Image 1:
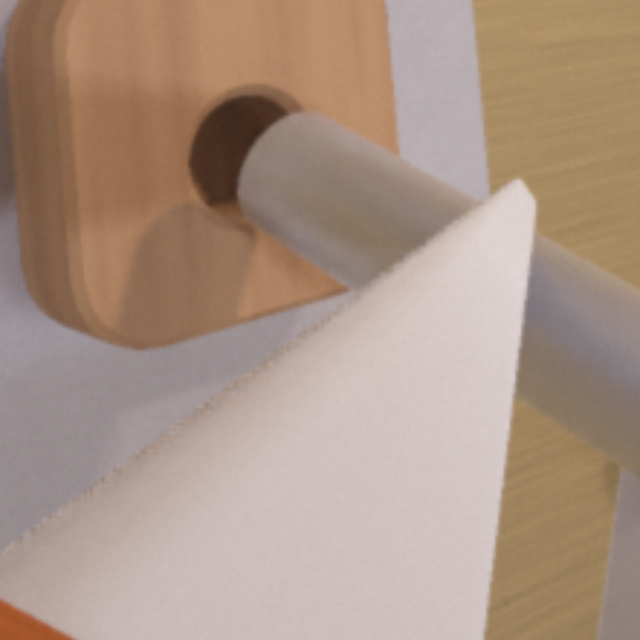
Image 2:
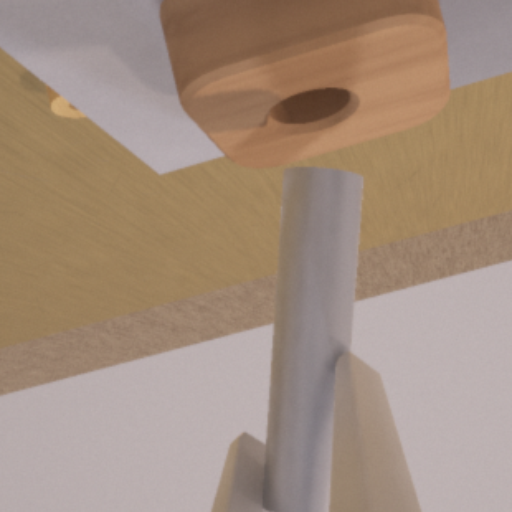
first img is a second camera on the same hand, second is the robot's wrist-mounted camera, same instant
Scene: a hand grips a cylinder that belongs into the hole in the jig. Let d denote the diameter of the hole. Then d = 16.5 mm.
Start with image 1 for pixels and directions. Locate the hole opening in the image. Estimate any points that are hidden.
[252, 157]
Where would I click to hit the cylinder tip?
[291, 170]
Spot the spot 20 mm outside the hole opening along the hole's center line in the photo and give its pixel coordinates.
[329, 166]
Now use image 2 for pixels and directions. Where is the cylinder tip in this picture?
[323, 174]
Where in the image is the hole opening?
[312, 112]
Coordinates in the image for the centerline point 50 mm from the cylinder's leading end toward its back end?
[306, 426]
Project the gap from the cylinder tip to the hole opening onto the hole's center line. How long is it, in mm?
13 mm
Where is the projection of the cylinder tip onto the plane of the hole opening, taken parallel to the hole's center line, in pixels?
[307, 109]
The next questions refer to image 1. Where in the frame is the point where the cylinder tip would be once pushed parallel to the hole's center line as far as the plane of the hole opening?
[240, 163]
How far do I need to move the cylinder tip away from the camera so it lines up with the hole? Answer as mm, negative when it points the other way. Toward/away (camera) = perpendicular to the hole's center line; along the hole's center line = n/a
1
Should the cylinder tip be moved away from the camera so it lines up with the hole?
yes
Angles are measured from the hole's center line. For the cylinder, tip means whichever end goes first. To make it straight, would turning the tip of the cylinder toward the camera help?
No
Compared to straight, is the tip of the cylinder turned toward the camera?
Yes
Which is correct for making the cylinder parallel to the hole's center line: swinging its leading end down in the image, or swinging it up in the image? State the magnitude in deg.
down, 16°
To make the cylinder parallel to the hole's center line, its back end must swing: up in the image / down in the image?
up
